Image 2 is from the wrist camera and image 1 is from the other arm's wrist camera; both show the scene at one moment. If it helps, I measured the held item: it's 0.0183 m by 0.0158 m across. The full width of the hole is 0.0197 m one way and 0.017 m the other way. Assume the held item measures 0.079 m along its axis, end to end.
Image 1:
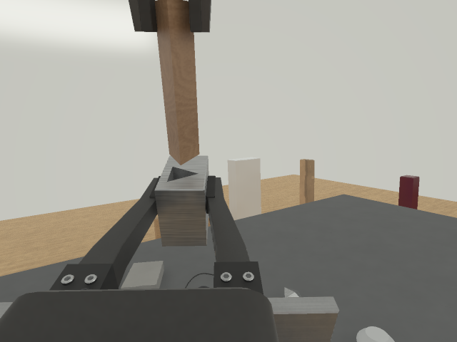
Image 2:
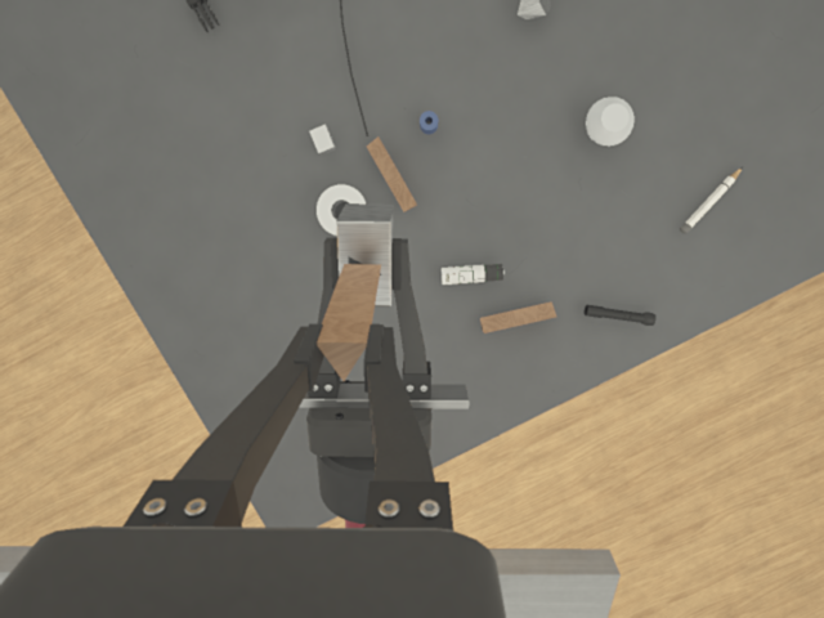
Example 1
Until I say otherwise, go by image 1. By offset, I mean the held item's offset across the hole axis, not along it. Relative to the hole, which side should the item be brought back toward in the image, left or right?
Left
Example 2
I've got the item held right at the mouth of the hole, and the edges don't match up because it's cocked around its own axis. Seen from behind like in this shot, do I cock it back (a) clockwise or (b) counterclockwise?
a
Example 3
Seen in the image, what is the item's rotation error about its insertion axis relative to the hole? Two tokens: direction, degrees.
anticlockwise 29.5
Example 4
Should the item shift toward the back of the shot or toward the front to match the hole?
Toward the front
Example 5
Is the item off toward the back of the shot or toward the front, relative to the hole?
Toward the back
